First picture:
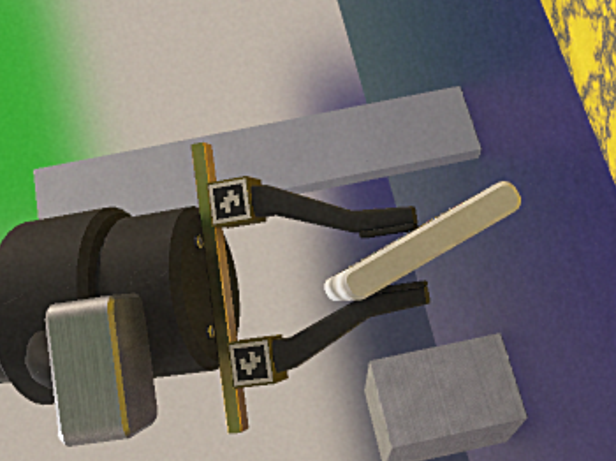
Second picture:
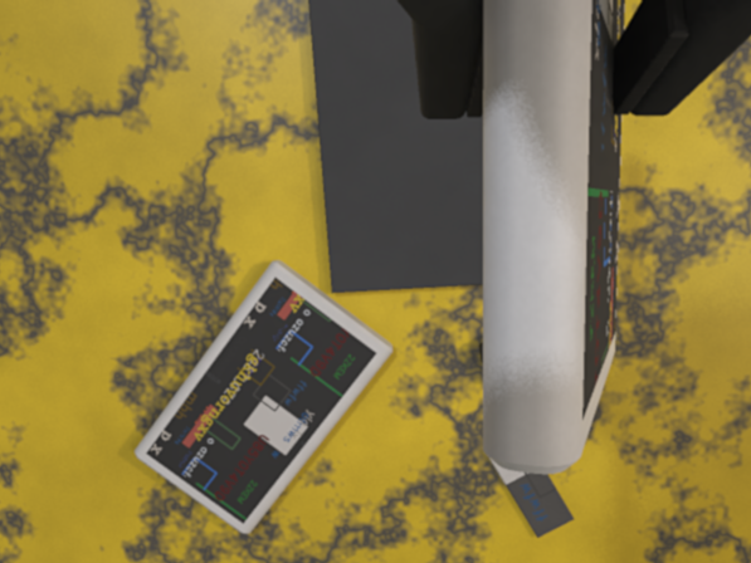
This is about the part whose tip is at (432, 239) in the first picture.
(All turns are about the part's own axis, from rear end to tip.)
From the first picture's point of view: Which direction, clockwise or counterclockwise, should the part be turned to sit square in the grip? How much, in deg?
22 degrees clockwise
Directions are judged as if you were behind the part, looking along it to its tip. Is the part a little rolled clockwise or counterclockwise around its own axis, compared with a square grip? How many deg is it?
22 degrees clockwise
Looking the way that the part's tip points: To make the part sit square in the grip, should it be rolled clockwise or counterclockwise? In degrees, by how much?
22 degrees counterclockwise
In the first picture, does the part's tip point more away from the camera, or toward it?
Toward
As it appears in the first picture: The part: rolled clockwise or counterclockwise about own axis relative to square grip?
Counterclockwise
